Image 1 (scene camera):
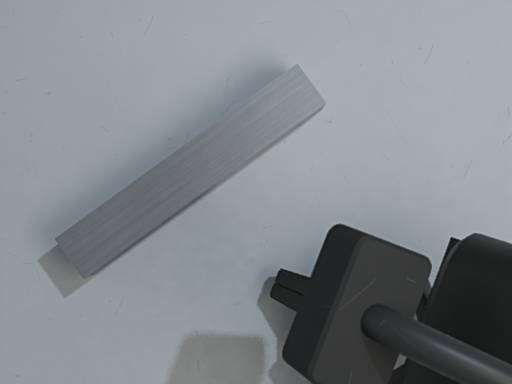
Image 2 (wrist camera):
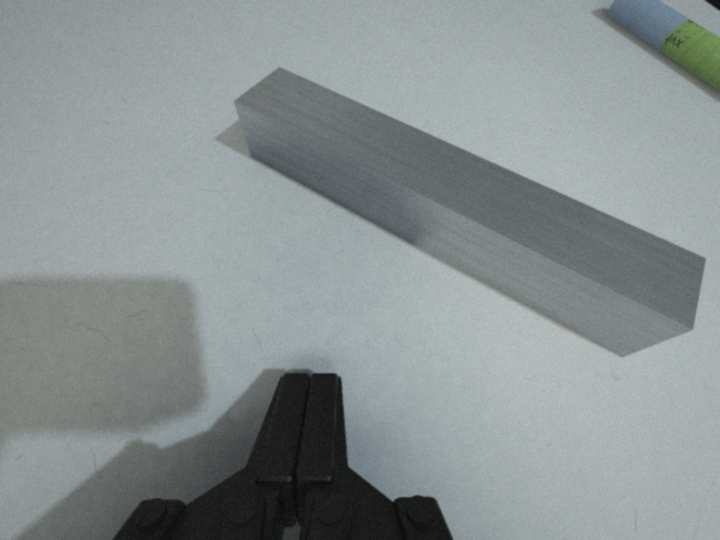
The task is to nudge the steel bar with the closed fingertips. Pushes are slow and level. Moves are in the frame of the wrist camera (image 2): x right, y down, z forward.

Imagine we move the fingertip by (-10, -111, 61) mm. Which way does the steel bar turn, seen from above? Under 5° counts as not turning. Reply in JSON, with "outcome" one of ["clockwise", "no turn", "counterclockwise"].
{"outcome": "clockwise"}

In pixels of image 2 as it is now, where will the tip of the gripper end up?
(308, 98)

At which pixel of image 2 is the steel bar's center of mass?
(433, 197)
